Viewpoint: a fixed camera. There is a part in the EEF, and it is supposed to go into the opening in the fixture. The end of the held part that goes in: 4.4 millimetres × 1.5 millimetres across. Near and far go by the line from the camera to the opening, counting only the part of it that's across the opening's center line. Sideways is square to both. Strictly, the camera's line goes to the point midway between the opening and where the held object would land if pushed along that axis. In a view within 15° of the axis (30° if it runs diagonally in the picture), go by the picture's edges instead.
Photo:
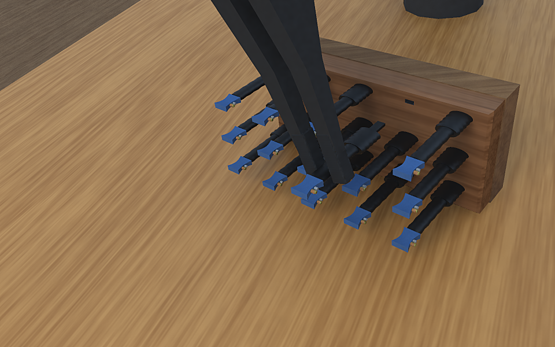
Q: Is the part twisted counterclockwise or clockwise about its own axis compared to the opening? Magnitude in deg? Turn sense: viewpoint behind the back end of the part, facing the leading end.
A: Hard to tell from this view: probably between 28 degrees clockwise and 8 degrees counterclockwise. I'd look again from closer, or from another side.
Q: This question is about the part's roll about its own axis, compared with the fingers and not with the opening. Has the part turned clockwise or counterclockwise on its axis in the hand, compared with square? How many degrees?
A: Hard to tell from this view: somewhere between 41 degrees clockwise and 5 degrees clockwise. I'd look again from closer, or from another side.
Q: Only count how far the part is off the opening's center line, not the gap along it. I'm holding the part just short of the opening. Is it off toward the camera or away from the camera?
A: It's off away from the camera.
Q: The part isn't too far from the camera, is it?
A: Yes, it is.
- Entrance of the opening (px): (409, 102)
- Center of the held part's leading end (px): (381, 123)
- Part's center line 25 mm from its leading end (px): (353, 147)
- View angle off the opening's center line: 41 degrees
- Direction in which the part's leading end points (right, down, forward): [0.65, -0.52, 0.56]
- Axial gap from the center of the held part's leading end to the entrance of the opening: 23.1 mm
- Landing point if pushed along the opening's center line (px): (405, 102)
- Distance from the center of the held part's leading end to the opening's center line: 2.7 mm
